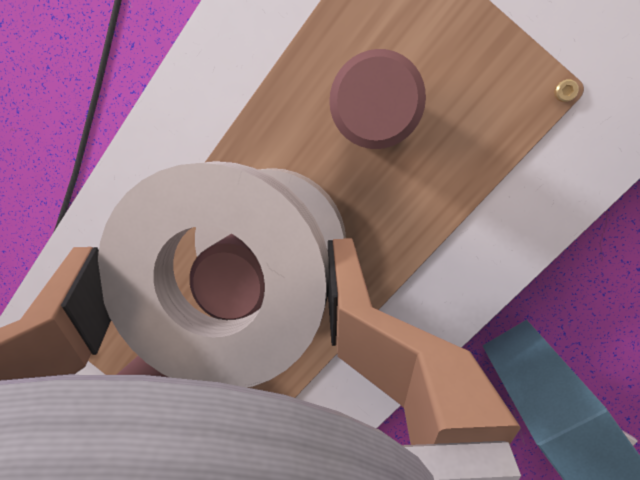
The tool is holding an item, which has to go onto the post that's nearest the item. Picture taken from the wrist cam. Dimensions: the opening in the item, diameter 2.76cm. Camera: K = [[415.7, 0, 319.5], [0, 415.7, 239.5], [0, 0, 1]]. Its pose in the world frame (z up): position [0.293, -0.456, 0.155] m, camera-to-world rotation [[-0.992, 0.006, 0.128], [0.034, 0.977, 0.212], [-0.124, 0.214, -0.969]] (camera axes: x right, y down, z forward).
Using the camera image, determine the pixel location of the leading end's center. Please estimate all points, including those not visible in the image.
(223, 270)
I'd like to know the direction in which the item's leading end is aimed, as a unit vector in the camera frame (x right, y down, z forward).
[0.13, -0.21, 0.97]
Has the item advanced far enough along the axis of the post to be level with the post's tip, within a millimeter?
Yes
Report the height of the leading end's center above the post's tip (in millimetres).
0.2 mm
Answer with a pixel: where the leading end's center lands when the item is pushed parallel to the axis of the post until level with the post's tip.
(223, 270)
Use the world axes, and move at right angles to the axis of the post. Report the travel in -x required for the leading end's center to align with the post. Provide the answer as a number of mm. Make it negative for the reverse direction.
0.3
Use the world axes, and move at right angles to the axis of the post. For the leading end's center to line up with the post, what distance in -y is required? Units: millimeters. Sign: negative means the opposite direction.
-4.2
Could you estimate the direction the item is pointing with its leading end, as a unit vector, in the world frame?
[0.00, 0.00, -1.00]
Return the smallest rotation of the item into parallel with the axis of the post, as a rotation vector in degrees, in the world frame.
[0, 0, 0]
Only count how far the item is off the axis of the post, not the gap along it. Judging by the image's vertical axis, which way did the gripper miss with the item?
Up
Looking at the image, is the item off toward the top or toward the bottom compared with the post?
It's off toward the top of the image.
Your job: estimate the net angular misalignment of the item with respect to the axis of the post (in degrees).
0 deg
